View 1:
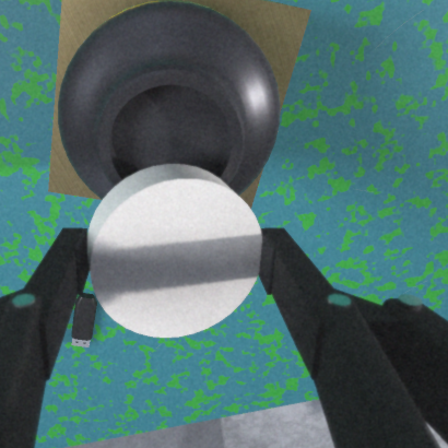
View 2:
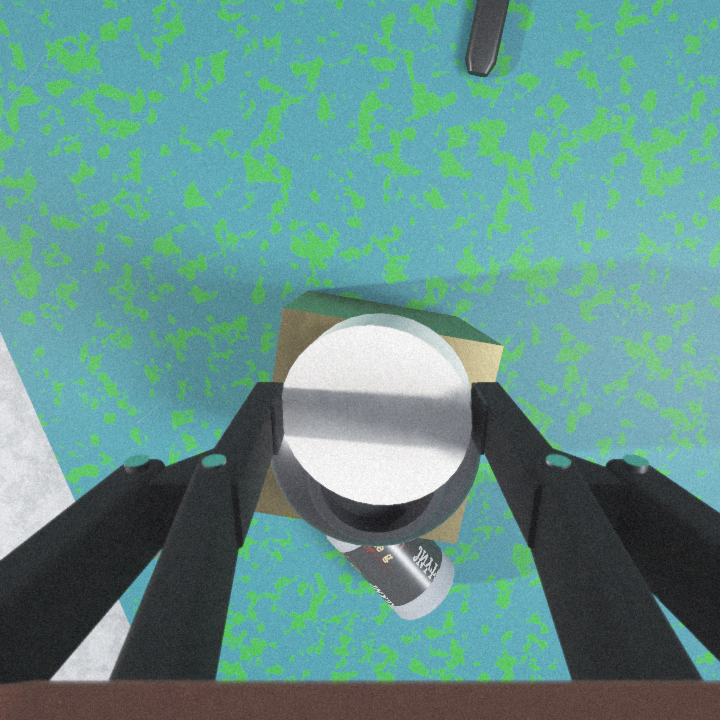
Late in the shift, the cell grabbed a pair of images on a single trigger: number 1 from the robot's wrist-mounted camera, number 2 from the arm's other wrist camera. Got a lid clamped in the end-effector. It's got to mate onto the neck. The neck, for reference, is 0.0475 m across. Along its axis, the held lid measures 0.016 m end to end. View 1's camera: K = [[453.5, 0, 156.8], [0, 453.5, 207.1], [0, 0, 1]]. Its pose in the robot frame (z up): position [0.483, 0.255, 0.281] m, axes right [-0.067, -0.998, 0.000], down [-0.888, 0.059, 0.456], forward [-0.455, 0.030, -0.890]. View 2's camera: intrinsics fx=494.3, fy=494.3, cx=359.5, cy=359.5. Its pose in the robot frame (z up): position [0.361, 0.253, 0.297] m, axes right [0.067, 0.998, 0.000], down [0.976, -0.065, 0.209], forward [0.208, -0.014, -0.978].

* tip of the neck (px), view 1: [170, 146]
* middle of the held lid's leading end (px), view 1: [168, 241]
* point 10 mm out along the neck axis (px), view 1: [171, 158]
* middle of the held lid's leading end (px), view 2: [381, 399]
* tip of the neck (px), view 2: [377, 479]
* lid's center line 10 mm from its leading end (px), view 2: [376, 412]
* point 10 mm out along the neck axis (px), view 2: [379, 494]
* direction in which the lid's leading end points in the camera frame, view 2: [0.20, -0.29, 0.93]
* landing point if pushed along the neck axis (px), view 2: [380, 392]
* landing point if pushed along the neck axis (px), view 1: [167, 229]
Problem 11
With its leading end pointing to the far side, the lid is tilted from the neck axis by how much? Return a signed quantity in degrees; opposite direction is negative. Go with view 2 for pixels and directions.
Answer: -4
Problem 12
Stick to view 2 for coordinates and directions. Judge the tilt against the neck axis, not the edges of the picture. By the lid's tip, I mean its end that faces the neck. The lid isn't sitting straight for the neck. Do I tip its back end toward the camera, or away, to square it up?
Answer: Toward
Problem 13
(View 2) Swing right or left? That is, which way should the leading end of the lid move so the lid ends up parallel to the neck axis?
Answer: left
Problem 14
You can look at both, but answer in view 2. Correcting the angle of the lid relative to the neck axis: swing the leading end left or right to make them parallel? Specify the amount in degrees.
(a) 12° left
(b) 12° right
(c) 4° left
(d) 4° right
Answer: a
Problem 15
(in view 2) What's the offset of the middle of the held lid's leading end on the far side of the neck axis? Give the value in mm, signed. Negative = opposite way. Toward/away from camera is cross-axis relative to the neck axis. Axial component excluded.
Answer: -30
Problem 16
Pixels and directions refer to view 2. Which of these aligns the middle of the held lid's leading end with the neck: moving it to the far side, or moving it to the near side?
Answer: far side
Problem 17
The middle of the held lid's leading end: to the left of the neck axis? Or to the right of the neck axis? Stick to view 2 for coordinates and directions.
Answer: right
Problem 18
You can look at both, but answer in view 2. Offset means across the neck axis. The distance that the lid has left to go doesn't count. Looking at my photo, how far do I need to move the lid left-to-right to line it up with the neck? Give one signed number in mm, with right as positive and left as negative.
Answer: -4 mm
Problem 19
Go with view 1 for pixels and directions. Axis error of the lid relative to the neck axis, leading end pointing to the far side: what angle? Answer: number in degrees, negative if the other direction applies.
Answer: 5
